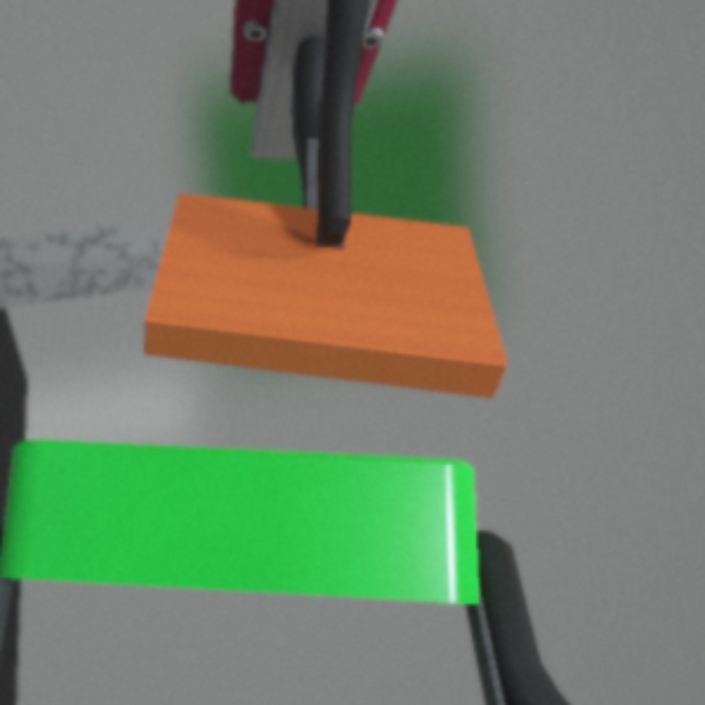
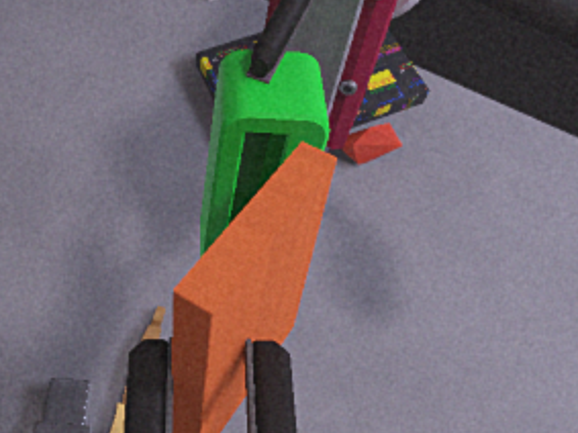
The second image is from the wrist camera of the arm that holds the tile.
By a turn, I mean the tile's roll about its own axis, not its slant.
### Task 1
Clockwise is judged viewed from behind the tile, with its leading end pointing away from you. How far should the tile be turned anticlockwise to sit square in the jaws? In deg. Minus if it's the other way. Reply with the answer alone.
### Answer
2
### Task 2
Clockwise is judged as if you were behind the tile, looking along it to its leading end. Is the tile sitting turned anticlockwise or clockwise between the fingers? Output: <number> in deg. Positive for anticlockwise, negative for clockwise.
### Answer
-2
